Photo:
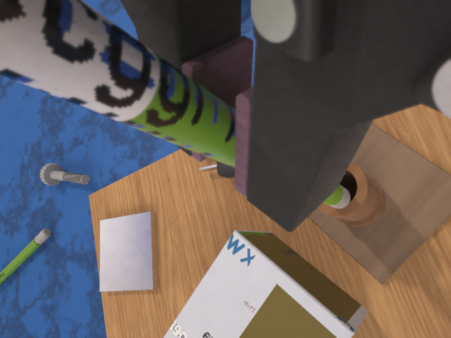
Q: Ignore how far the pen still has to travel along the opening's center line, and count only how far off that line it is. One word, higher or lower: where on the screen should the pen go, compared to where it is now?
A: higher
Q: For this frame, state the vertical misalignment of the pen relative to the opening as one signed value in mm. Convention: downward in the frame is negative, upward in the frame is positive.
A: -4.6 mm
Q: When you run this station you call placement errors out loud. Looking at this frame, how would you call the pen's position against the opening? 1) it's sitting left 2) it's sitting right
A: 2
